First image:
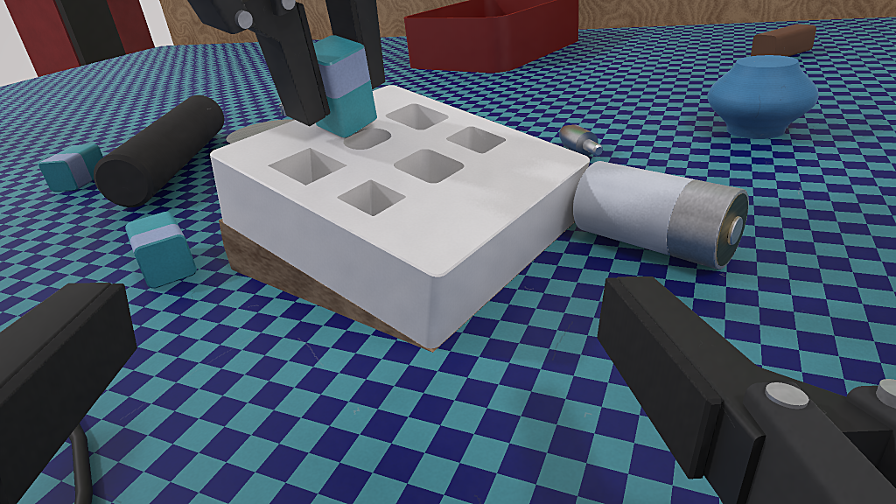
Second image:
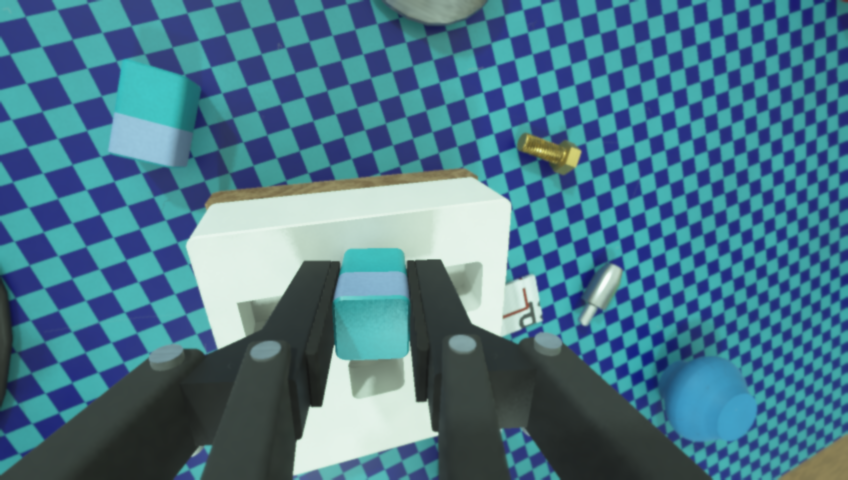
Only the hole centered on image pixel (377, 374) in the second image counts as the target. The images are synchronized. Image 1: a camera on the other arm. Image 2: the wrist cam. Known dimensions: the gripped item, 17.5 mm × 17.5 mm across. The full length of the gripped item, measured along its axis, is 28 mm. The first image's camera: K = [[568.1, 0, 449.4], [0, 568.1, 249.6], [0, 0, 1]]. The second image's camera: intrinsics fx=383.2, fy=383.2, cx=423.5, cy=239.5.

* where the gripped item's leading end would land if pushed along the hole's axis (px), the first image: (347, 126)
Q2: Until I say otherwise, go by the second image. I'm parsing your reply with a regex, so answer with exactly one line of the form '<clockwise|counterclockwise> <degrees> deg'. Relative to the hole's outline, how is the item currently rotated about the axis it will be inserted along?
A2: clockwise 3 deg
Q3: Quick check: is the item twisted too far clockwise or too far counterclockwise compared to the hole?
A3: clockwise
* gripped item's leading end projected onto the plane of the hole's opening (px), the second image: (373, 271)
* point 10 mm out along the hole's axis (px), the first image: (430, 138)
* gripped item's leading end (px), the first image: (347, 121)
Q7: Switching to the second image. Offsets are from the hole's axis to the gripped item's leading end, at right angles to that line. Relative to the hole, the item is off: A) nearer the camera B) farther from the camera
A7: A
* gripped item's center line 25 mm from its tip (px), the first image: (332, 57)
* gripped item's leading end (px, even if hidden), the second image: (374, 274)
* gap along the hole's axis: 1.9 mm
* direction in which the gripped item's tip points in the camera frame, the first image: [0.07, 0.72, 0.69]
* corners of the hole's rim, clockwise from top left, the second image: (347, 358), (402, 346), (405, 388), (352, 400)
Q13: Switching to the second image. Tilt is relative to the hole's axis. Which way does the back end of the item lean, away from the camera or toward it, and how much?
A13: Toward the camera, 4 degrees.
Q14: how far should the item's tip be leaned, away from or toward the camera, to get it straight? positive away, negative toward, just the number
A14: -4°
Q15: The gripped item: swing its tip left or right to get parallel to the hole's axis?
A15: left
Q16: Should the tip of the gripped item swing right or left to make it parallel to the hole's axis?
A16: left
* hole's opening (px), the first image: (429, 165)
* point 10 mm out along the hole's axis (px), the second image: (383, 396)
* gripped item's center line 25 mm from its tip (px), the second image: (372, 322)
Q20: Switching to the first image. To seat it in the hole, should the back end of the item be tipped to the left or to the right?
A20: right
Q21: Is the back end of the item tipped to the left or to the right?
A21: left
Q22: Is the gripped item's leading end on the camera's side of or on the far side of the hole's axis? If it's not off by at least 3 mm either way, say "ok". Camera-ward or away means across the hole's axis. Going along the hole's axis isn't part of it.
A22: far side
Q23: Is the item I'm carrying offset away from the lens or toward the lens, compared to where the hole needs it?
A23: It's offset away from the lens.
